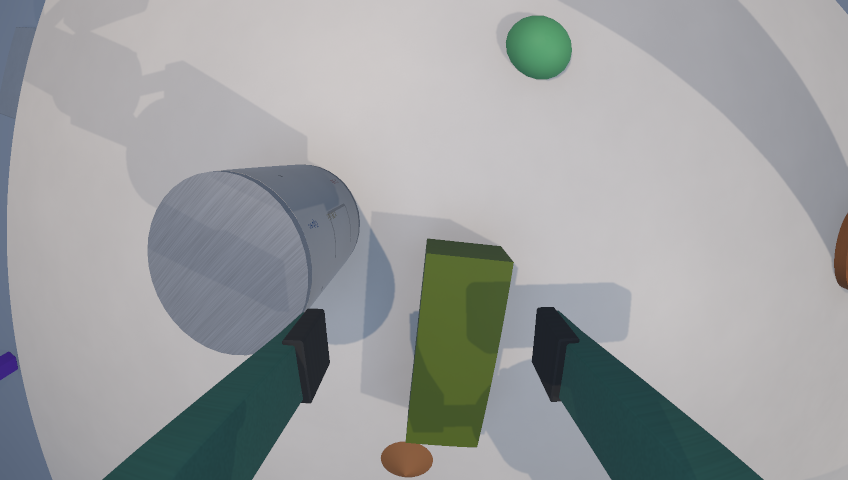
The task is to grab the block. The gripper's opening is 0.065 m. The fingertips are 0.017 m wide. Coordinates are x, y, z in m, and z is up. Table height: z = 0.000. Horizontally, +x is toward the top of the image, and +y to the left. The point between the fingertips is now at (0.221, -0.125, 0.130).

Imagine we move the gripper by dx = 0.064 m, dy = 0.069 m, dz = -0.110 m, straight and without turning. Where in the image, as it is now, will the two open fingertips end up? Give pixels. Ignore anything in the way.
(257, 148) and (364, 141)

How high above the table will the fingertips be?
0.021 m

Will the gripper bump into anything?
Yes

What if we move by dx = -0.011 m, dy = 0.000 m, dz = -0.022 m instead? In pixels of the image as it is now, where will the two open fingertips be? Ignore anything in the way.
(343, 339) and (517, 338)

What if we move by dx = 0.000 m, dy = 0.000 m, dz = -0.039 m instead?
(350, 296) and (510, 295)

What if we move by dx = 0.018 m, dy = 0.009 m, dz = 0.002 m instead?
(294, 284) and (512, 284)

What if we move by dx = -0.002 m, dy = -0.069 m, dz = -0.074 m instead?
(504, 275) and (622, 271)

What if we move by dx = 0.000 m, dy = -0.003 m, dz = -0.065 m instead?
(366, 277) and (505, 276)

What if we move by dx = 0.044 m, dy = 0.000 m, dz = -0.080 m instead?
(363, 181) and (497, 180)

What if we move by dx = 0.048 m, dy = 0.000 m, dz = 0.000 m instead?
(318, 181) and (544, 179)
